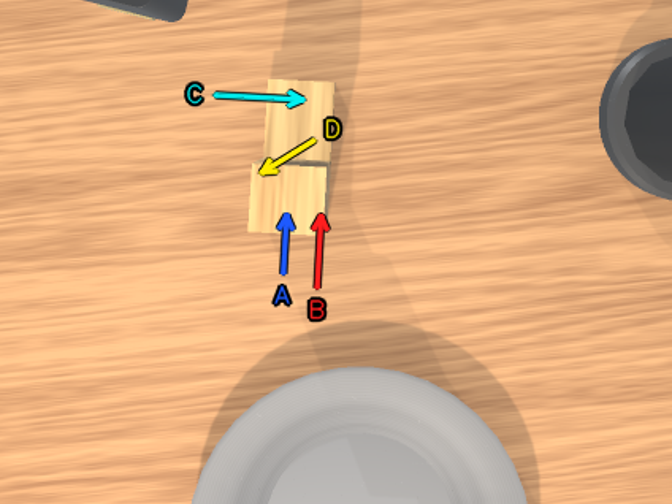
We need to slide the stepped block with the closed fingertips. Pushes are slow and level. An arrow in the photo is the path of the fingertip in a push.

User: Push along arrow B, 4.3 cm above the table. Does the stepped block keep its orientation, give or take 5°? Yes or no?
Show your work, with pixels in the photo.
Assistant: The push goes from (317, 287) to (321, 216).
In the photo, it goes mostly up.
The center of mass is at (293, 178).
The push's line passes right of the center of mass.
Pushing up, right of the center of mass, turns it counterclockwise.
Answer: No
